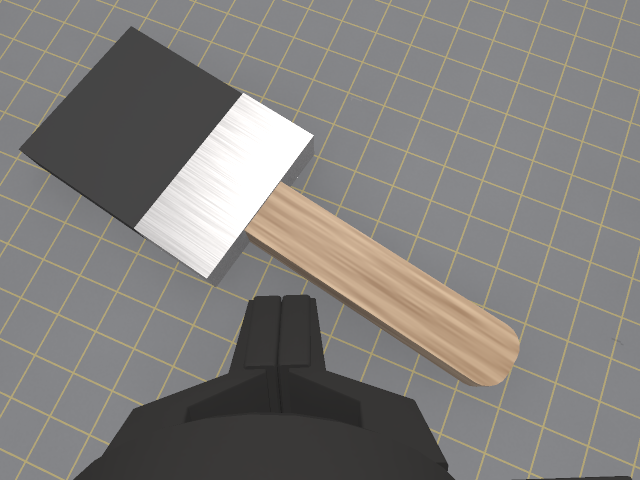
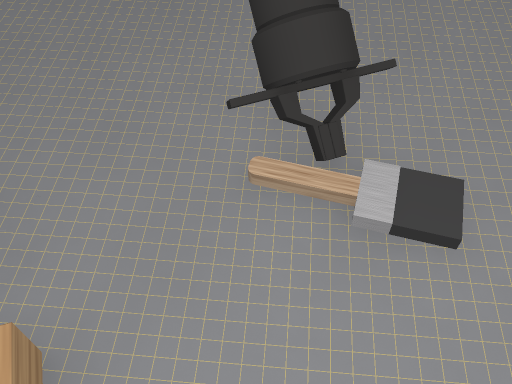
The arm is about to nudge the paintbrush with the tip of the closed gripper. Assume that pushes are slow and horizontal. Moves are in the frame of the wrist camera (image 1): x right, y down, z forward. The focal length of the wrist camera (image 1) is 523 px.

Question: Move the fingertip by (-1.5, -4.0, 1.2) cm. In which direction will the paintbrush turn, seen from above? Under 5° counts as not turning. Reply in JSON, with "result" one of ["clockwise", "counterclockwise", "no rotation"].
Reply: {"result": "no rotation"}
